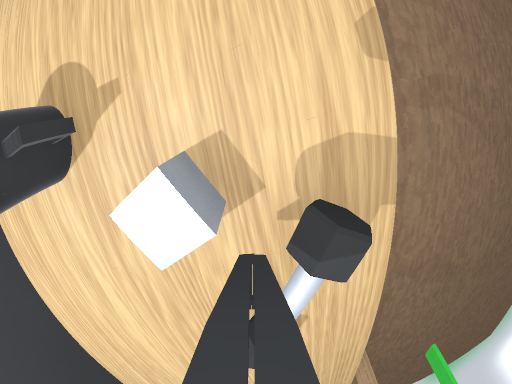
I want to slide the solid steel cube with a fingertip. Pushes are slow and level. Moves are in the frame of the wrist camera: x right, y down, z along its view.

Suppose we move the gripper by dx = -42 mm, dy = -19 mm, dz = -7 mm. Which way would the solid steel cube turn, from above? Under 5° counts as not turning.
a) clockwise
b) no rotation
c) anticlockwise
b

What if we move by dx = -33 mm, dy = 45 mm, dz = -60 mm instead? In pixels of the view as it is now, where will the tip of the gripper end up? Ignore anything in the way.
[180, 376]

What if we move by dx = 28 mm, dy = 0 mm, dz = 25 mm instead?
[290, 247]

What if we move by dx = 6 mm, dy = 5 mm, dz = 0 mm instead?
[262, 265]

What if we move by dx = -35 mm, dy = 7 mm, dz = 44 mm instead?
[210, 249]
